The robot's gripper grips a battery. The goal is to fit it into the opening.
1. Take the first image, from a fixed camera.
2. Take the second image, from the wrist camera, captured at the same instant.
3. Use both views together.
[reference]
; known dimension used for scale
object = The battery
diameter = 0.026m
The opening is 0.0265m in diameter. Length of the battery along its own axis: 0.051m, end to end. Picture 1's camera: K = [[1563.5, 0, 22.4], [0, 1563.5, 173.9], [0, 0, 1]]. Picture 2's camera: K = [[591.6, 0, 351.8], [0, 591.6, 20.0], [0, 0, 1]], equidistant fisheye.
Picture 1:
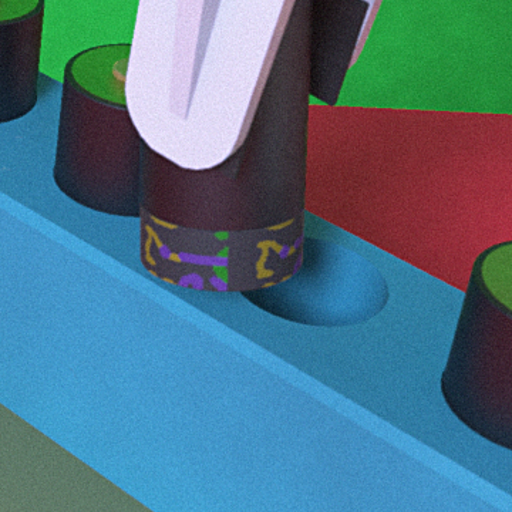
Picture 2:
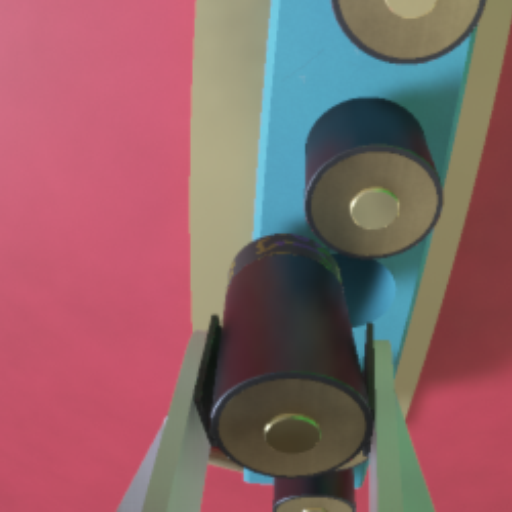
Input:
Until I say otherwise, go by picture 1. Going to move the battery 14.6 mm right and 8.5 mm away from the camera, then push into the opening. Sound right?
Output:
No. Tilt the battery's rear end 8 deg right and 8 deg toward the camera, pivoting on its tip. Then make that move, and slide it straight in.
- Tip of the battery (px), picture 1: (220, 258)
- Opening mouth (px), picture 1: (308, 279)
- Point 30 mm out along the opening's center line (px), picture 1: (341, 121)
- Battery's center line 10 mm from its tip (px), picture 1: (221, 201)
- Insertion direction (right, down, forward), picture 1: [-0.08, 0.86, 0.51]
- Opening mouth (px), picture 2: (342, 293)
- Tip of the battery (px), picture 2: (284, 281)
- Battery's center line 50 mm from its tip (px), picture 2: (292, 431)
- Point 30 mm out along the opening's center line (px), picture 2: (349, 384)
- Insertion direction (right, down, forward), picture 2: [-0.06, -0.28, 0.96]
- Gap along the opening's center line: 6.2 mm
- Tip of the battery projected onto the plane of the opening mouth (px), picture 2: (285, 264)
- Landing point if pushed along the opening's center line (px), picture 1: (215, 290)
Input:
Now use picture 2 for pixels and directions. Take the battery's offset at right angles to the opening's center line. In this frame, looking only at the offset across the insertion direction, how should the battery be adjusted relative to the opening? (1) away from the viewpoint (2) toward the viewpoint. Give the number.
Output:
1
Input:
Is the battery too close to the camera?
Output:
Yes.
